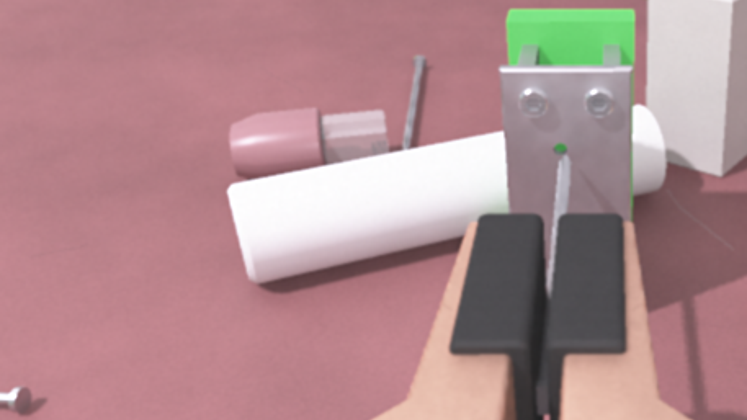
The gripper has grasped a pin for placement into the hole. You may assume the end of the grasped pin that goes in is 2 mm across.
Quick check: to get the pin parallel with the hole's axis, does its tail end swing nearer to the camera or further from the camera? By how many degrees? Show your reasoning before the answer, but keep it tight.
Leading end at (565, 155)
50 mm back along its center line: (550, 337)
If it were straight, that would be at (548, 335)
The difference has a component of 1.6 px further from the camera
At about 6.48 px/mm, that's 1.6 / 6.48 = 0.2 mm
Its tail end leans asin(0.2 / 50) = 0° that way
Final answer: 0 deg

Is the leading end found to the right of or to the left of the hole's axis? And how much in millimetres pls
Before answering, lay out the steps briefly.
Leading end at (565, 155), hole at (560, 149)
Gap along the axis ≈ 1.4 mm
Pushed straight in, it lands at (566, 151)
Its miss has a component of 5.7 px to the right
Scale that way ≈ 5.94 px/mm
Offset = 5.7 / 5.94 = 1.0 mm
Final answer: 1.0 mm right

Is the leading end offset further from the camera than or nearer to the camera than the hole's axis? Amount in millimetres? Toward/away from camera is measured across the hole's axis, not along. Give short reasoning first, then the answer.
Leading end at (565, 155), hole at (560, 149)
Gap along the axis ≈ 1.4 mm
Pushed straight in, it lands at (566, 151)
Its miss has a component of 1.6 px further from the camera
Scale that way ≈ 5.34 px/mm
Offset = 1.6 / 5.34 = 0.3 mm
Final answer: 0.3 mm further
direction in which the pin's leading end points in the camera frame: [0.00, -0.53, 0.85]
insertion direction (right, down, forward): [0.00, -0.52, 0.85]
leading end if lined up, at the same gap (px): (560, 153)
